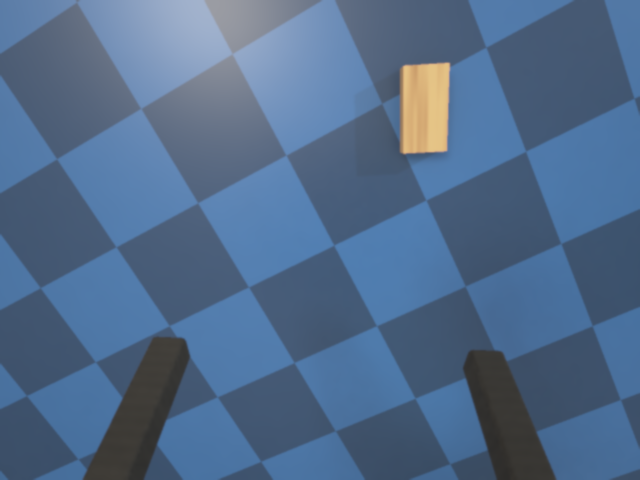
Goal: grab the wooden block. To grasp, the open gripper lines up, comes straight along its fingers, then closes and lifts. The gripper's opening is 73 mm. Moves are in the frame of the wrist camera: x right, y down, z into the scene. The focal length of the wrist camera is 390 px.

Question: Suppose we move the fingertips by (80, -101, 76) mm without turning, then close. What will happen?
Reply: A finger hits the wooden block on the way in.

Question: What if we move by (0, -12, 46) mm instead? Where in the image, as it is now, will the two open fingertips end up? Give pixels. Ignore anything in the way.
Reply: (229, 282) and (419, 289)

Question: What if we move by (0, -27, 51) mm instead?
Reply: (231, 243) and (416, 249)

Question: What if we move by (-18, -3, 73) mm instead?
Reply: (203, 297) and (364, 303)

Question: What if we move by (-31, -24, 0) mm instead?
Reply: (72, 256) and (346, 266)

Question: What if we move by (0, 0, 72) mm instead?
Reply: (242, 303) and (405, 309)

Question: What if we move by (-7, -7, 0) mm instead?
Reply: (162, 321) and (438, 333)

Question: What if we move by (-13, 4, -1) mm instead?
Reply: (138, 365) and (417, 377)

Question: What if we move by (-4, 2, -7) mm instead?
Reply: (162, 364) and (459, 377)
